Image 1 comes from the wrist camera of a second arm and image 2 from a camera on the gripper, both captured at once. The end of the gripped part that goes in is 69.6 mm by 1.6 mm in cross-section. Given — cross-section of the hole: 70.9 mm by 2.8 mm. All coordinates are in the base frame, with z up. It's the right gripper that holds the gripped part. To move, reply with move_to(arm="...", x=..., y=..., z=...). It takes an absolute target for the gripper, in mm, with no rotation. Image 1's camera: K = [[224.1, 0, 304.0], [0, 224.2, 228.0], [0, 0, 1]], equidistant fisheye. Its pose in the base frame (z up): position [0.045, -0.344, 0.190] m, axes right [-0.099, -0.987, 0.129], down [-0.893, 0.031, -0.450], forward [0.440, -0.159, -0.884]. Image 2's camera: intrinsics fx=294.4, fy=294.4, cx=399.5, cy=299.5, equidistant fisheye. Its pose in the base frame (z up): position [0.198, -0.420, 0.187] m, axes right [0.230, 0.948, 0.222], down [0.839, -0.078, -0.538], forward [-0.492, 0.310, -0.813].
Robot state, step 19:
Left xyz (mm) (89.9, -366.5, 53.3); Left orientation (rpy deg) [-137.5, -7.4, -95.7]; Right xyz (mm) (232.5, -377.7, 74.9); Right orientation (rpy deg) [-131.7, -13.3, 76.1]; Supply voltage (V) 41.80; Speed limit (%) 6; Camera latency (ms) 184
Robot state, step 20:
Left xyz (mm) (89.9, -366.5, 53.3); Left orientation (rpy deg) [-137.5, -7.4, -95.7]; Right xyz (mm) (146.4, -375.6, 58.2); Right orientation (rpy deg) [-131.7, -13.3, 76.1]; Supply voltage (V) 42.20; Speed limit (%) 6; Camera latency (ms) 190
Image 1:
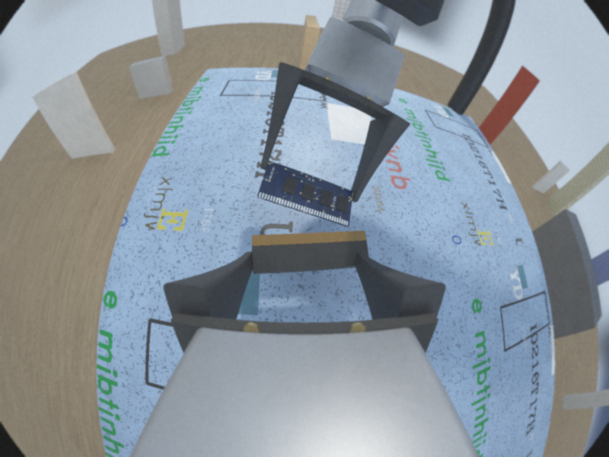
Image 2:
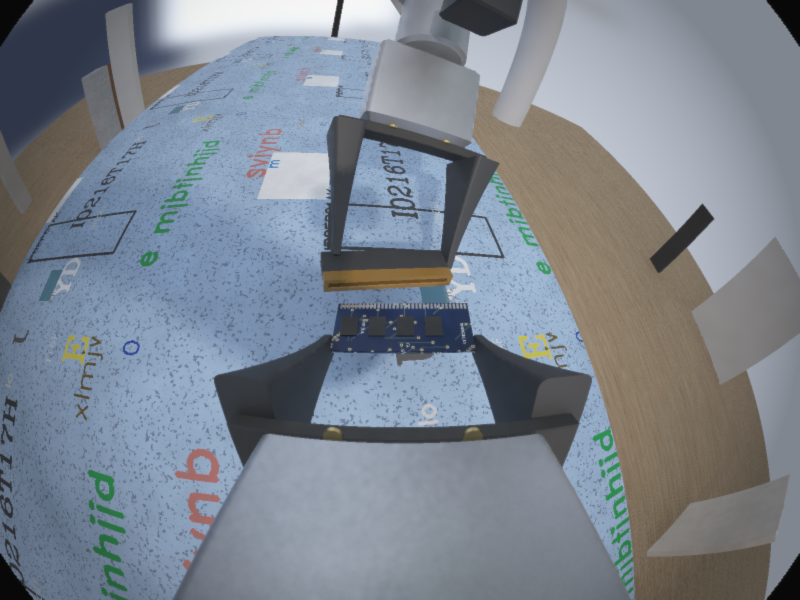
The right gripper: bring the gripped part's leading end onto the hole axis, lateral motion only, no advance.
move_to(arm="right", x=146.4, y=-377.7, z=58.1)
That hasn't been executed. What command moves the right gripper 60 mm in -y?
move_to(arm="right", x=146.4, y=-435.6, z=58.2)
